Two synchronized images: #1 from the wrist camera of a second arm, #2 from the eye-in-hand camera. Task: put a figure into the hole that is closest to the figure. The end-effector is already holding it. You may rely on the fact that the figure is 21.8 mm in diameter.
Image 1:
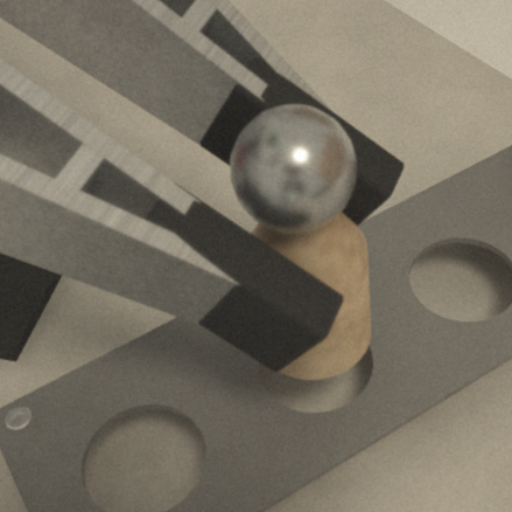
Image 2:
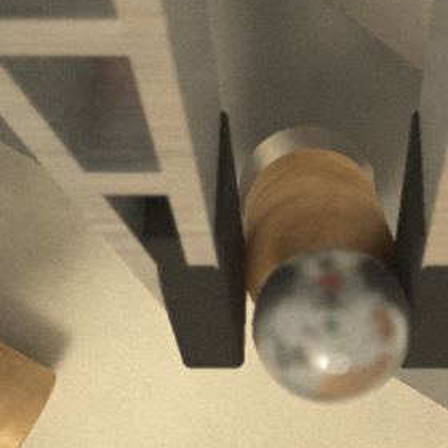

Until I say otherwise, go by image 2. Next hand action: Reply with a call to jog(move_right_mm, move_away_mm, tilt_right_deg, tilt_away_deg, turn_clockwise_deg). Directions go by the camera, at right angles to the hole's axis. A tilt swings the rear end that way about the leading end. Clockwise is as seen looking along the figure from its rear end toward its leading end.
jog(-0.5, -0.1, -2, 3, 0)
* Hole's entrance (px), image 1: [315, 361]
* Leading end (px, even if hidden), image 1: [314, 334]
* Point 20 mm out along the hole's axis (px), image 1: [311, 300]
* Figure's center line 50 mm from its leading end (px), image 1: [287, 122]
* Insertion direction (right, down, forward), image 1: [0.05, 0.61, 0.79]
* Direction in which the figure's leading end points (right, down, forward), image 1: [0.10, 0.65, 0.75]
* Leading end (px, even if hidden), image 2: [312, 215]
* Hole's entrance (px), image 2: [307, 195]
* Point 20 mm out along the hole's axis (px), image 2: [311, 244]
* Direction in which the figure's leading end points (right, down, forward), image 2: [-0.07, -0.54, 0.84]
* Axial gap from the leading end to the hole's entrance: 8.8 mm
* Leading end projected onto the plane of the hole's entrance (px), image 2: [310, 195]
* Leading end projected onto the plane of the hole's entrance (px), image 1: [316, 360]
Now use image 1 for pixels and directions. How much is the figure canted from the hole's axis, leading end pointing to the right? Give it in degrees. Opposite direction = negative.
+2
